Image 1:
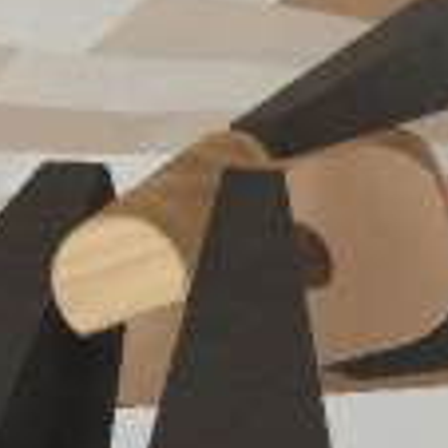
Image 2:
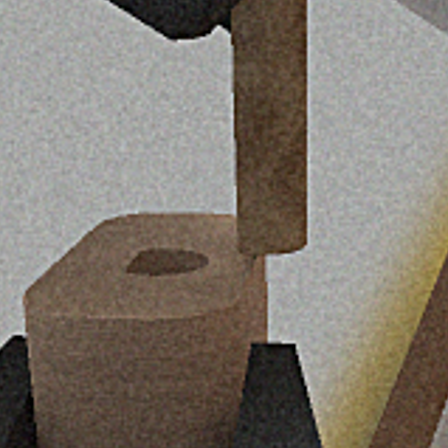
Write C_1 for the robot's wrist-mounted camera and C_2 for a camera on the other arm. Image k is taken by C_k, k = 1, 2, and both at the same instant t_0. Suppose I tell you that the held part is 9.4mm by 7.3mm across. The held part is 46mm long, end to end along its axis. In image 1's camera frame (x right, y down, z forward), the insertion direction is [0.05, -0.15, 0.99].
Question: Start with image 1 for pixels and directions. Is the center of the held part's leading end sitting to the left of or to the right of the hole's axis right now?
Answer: Left
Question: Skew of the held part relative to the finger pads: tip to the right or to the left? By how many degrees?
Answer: 0°
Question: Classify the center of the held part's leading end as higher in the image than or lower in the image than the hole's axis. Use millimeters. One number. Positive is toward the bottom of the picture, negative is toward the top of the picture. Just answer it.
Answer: -9.8
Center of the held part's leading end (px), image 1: x=228, y=175
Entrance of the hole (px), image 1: x=282, y=267
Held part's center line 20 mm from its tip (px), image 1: x=190, y=212
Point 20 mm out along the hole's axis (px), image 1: x=258, y=315
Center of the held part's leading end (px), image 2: x=264, y=245
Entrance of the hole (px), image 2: x=161, y=261
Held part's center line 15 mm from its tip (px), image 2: x=261, y=103
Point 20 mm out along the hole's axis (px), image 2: x=151, y=67
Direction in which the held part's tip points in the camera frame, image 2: [-0.01, 0.94, 0.35]
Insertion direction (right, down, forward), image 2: [-0.02, 0.93, 0.37]
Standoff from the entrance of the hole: 1.5 mm
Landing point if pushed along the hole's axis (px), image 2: x=264, y=258
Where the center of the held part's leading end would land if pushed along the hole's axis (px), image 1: x=230, y=173
